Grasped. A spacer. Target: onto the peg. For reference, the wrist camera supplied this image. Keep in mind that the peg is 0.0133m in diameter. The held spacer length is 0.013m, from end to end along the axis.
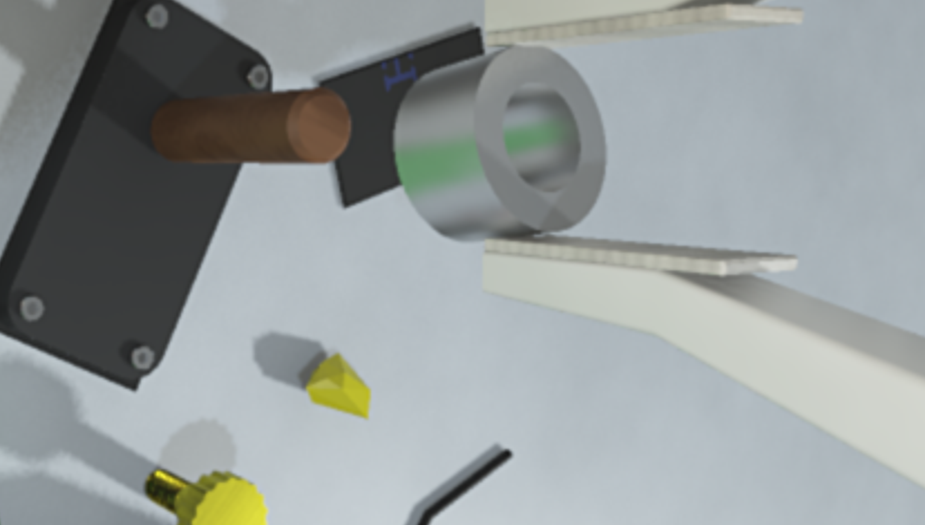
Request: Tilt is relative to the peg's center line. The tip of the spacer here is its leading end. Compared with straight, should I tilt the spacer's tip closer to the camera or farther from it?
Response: Farther from the camera.
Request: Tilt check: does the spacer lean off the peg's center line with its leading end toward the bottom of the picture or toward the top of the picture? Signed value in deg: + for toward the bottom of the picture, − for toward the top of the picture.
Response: +10
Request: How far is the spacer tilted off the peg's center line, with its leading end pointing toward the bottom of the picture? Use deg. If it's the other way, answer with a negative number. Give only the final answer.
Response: +10
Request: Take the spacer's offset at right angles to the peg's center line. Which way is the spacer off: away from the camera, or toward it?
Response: toward
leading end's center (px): (459, 155)
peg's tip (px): (324, 125)
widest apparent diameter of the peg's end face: 62 px
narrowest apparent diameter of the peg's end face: 51 px
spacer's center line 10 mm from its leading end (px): (520, 142)
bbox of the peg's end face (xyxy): [298, 94, 349, 156]
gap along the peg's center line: 4.12 cm
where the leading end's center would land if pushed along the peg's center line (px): (280, 154)
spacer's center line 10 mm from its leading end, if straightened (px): (516, 155)
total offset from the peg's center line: 1.01 cm
